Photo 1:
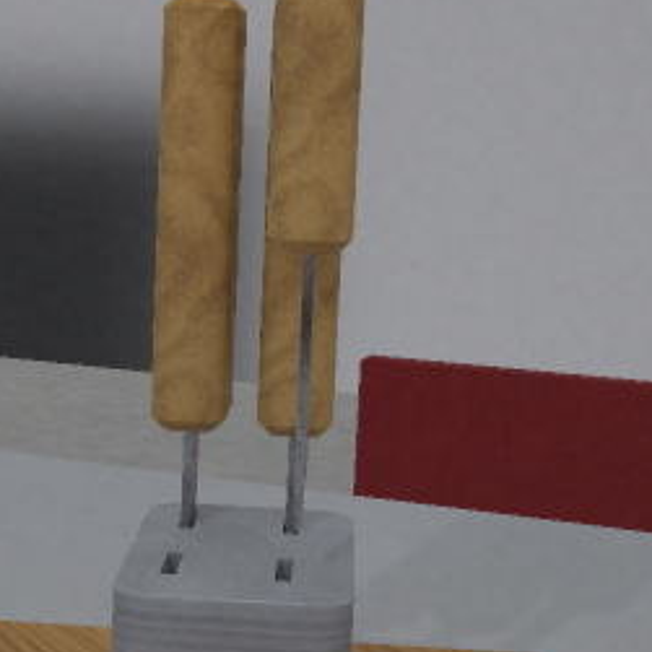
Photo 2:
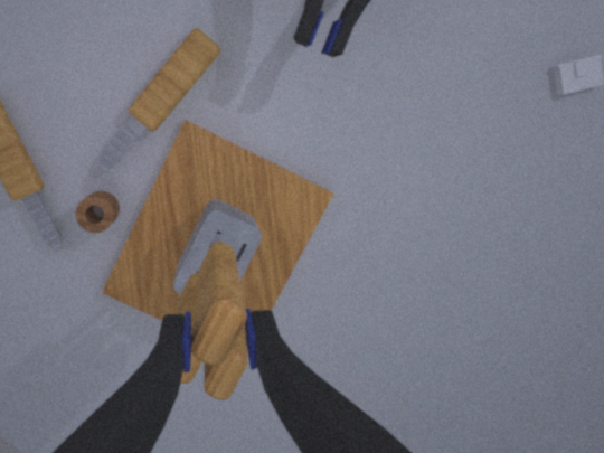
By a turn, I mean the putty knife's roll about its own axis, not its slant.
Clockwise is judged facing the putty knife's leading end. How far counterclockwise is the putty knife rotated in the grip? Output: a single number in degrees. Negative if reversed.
28.7

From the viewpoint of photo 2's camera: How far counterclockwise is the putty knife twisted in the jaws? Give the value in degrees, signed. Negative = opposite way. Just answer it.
-28.7

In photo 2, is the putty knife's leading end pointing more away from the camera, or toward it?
Away

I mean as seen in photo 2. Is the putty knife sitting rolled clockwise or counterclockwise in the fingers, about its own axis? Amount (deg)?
28.7° clockwise

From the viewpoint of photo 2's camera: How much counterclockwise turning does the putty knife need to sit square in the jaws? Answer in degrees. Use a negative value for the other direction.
28.7
